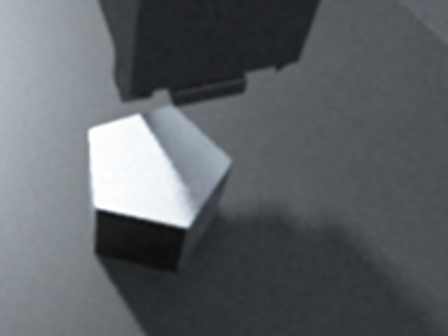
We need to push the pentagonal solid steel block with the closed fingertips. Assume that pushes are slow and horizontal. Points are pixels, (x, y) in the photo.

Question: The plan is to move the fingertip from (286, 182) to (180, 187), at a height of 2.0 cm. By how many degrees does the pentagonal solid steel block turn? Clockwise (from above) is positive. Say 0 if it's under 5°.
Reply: 0
